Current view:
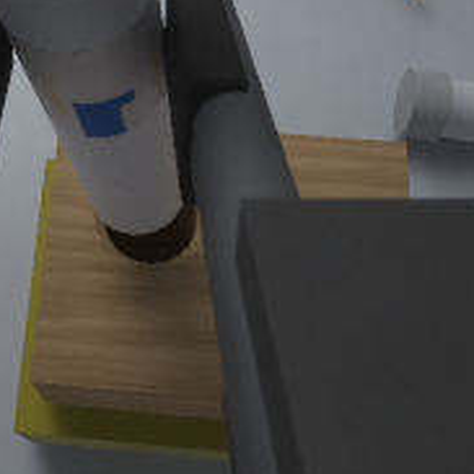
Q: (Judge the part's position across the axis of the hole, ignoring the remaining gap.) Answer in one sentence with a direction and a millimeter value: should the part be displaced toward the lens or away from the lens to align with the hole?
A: It should be displaced 2.1 mm toward the lens.
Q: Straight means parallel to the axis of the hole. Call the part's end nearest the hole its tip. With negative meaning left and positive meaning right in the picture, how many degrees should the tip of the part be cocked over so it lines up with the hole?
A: -7°
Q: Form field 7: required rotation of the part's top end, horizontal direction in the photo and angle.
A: Right, 7°
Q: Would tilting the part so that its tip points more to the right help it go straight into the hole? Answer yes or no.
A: no
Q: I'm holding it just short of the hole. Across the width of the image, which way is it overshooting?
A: To the left.
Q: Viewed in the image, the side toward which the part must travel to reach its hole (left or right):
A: Right
